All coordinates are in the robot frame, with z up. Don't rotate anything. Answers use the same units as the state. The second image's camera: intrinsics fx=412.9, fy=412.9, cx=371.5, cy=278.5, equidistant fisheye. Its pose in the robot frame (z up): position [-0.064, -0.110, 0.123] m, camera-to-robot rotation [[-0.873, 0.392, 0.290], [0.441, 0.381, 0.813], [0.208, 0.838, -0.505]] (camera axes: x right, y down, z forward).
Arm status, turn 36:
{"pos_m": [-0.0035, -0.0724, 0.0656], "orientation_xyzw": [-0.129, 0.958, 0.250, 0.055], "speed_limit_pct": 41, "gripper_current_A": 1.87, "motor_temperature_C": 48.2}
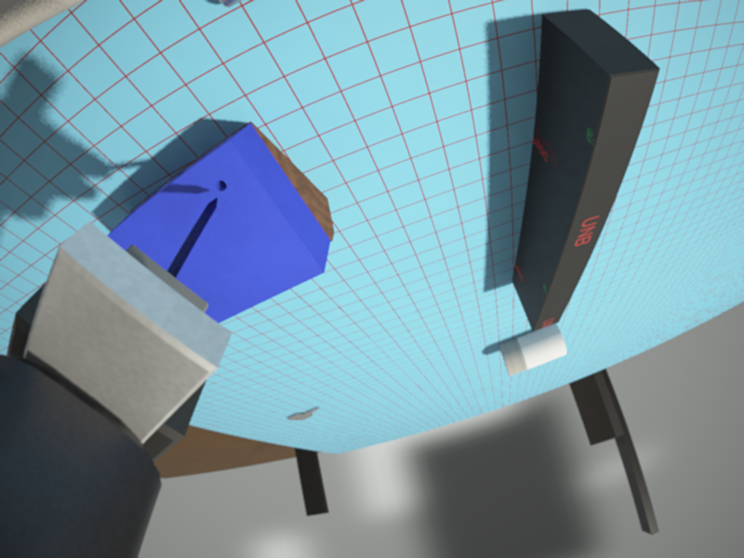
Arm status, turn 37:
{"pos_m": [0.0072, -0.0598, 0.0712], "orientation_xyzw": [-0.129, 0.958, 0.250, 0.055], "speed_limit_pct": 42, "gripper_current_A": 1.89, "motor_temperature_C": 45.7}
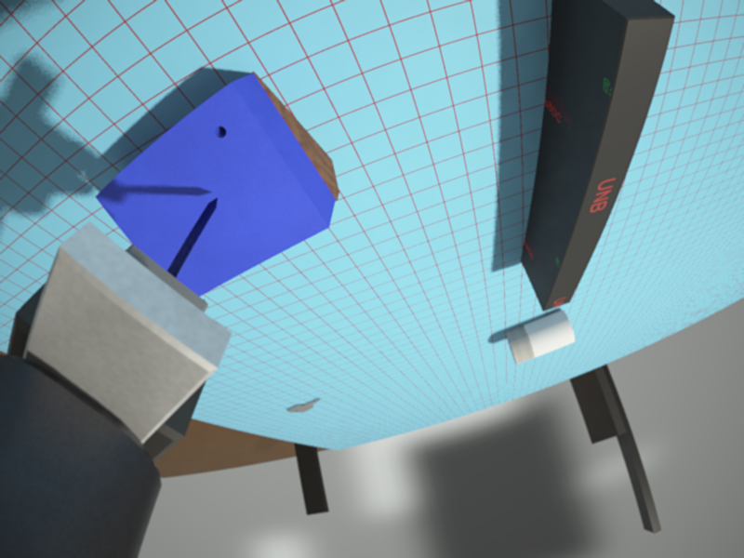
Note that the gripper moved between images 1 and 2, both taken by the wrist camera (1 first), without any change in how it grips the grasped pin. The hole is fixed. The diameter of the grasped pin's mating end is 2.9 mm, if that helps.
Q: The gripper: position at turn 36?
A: [-0.0035, -0.0724, 0.0656]
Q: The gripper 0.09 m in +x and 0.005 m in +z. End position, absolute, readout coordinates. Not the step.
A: [0.0972, -0.0598, 0.0762]
